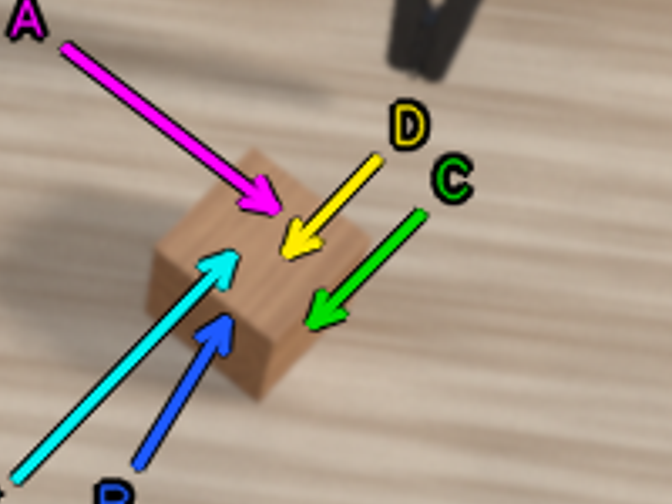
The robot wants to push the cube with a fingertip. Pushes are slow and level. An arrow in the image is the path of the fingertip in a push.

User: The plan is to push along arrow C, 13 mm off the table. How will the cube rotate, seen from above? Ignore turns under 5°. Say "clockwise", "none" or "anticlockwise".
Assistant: clockwise
